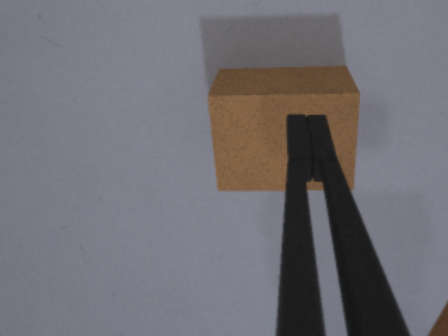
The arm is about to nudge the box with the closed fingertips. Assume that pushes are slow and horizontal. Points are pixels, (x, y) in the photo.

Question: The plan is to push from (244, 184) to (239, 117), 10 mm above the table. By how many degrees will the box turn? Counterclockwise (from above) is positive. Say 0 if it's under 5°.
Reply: -32

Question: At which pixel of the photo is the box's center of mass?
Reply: (283, 127)
